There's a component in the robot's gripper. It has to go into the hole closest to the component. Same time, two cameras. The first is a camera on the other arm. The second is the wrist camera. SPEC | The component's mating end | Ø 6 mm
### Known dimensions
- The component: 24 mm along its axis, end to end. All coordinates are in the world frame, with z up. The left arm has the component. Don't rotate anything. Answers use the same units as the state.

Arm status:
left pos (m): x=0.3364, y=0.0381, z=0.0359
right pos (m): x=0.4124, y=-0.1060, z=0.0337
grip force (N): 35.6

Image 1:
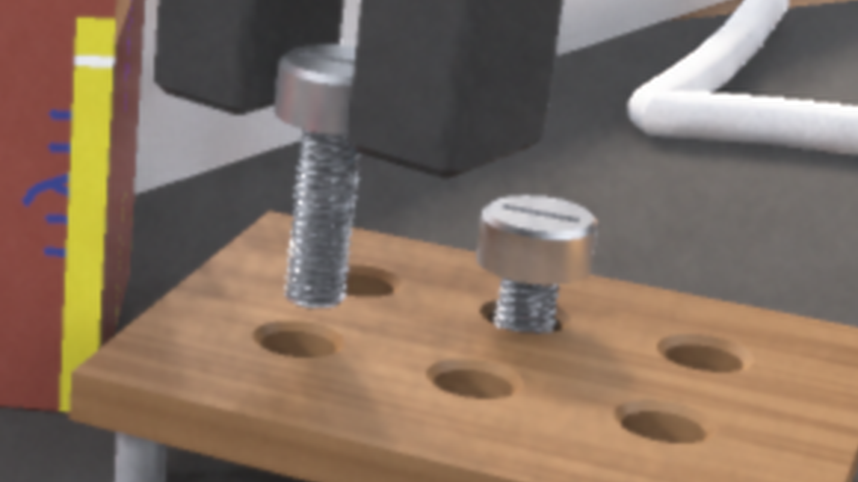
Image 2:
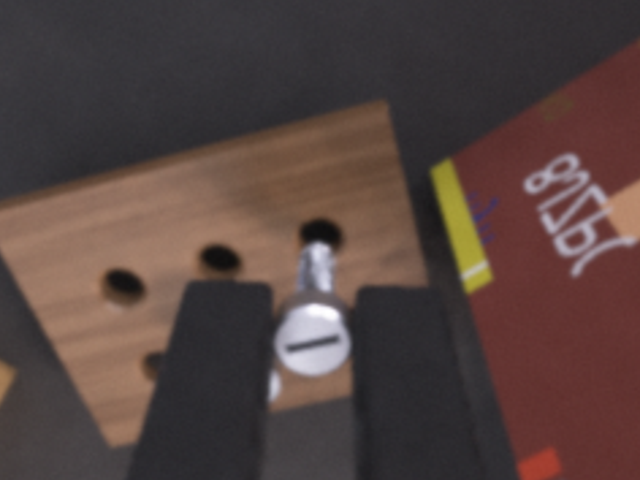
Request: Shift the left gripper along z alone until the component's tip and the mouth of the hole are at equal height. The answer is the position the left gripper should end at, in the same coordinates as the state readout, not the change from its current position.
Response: x=0.3364, y=0.0381, z=0.0318
